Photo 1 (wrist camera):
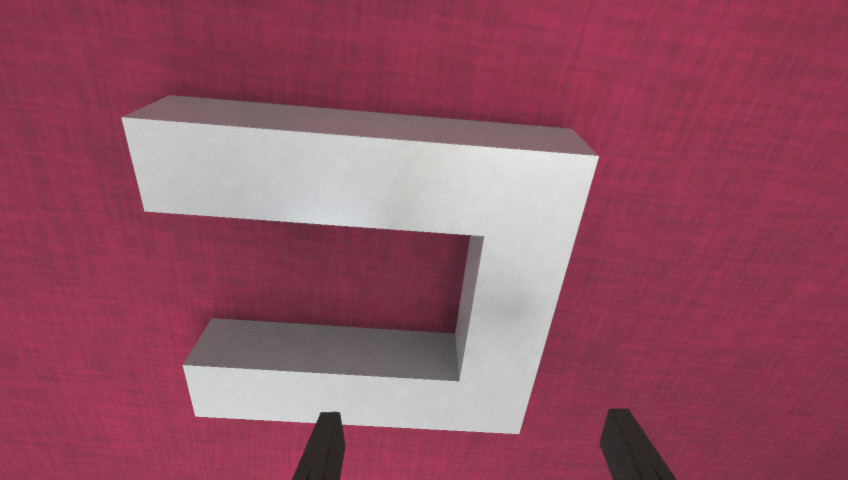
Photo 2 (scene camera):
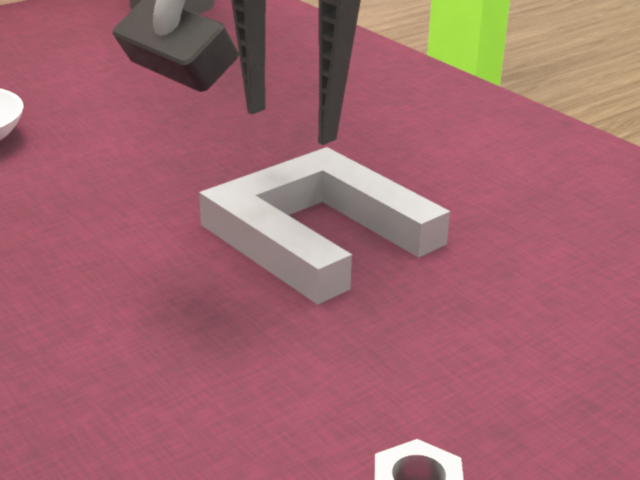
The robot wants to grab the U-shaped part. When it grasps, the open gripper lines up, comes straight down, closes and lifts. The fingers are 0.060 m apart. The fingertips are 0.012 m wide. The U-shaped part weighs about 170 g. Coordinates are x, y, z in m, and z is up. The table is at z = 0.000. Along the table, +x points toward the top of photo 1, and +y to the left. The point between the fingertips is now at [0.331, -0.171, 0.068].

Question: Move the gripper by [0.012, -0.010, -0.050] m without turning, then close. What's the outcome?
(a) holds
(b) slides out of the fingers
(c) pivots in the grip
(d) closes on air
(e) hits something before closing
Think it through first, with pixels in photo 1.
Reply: Open fingertips: [397, 267] and [588, 264]
Their height above the table: 0.017 m
Way in: clear.
The fingers overlap it by 0.007 m from their tips.
Width at the pads: 0.026 m
Once gripped, the pads press on it head-on.
Weight: about 170 g
Center of mass: [393, 287], 0.041 m horizontally from the middle of where it's gripped
The pads can hold that.
Answer: a
